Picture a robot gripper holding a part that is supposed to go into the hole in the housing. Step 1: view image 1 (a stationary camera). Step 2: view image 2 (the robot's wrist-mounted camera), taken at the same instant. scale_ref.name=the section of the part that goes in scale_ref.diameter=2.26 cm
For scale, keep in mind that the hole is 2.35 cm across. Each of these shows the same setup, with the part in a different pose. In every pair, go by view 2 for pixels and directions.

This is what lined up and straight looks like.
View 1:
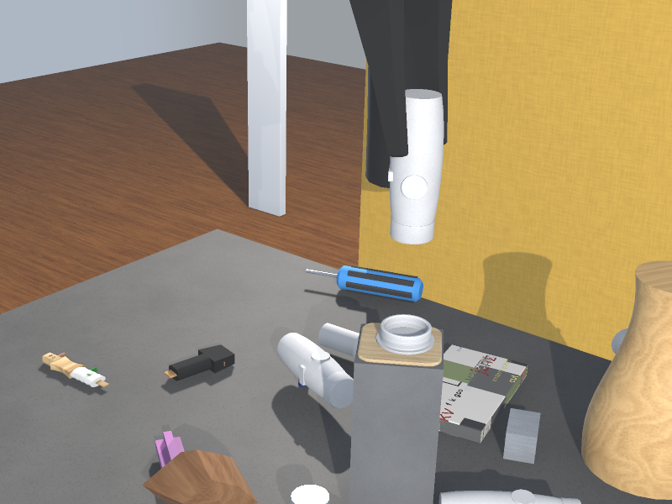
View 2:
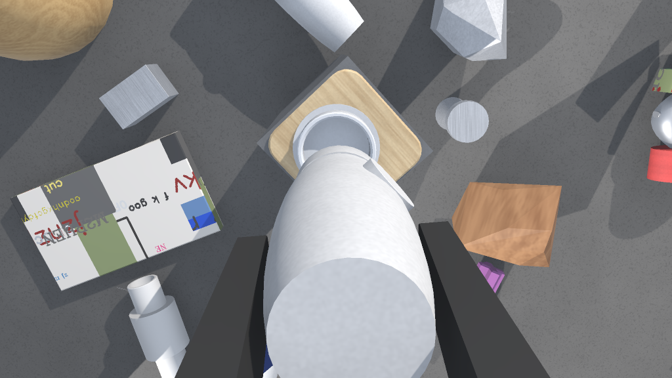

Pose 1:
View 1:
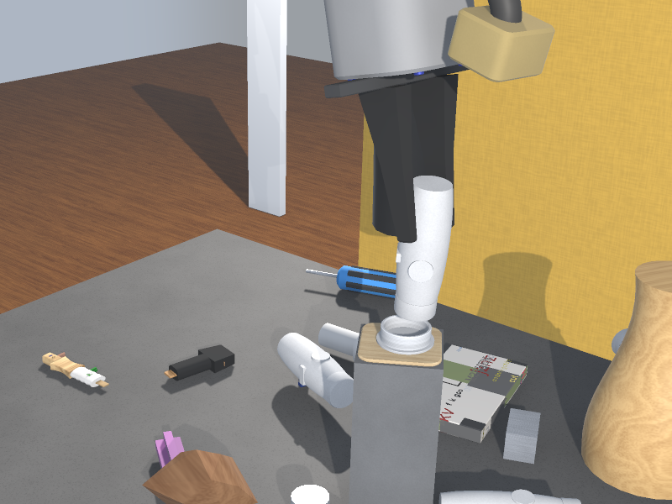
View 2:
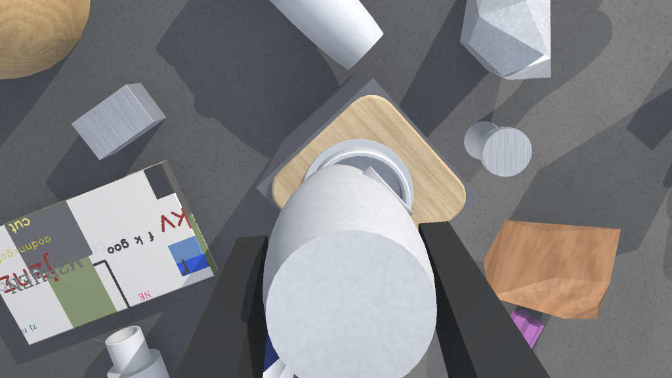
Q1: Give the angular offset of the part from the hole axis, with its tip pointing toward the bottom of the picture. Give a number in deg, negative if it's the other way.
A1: +5
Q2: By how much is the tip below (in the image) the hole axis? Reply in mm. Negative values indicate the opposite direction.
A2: -0.1
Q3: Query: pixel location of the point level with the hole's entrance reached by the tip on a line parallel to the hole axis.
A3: [338, 201]
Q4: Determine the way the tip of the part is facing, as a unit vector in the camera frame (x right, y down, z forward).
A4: [-0.01, -0.14, 0.99]
